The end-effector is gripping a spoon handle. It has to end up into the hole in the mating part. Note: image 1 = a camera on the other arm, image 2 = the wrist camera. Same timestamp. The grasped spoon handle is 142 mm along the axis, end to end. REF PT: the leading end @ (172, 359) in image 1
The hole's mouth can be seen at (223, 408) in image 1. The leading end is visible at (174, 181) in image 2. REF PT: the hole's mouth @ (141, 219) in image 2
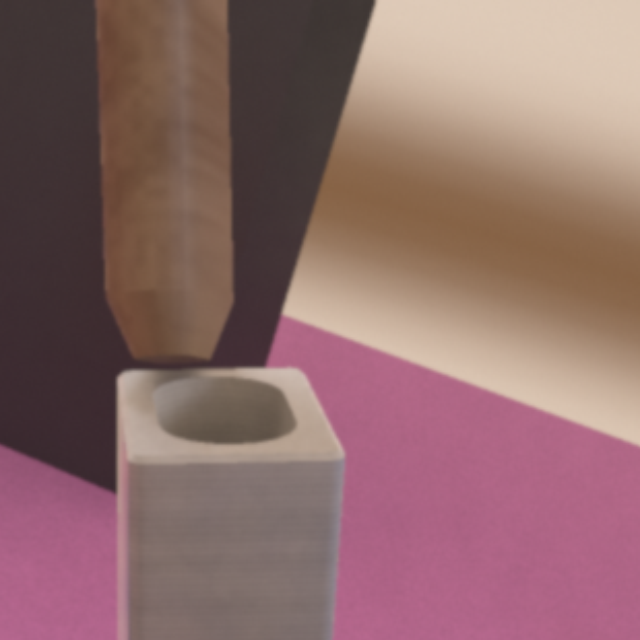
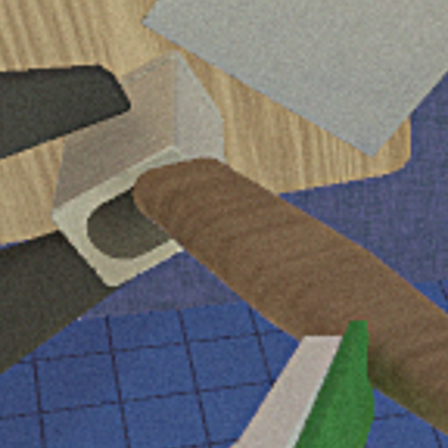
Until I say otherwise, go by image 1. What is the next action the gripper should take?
Tilt the spoon handle's rear end 2.5 degrees to the right and 19.8 degrees toward the viewer, pivoting on its leading end. Roll it 22.6 degrees anticlockwise, as seen from its rear end. Move the spoon handle 3.5 mm to the right and 6.8 mm toward the viewer. Then slide it straight in.
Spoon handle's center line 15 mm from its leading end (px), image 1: (166, 133)
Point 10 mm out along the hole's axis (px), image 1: (227, 253)
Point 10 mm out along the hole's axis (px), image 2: (139, 252)
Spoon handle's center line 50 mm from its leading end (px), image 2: (318, 284)
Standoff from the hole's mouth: 1.4 mm
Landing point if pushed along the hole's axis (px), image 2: (174, 177)
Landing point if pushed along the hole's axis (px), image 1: (172, 379)

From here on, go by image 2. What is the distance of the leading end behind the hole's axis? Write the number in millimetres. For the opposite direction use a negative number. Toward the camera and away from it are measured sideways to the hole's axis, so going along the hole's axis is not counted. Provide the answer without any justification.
-6.5

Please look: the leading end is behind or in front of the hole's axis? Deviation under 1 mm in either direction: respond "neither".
In front
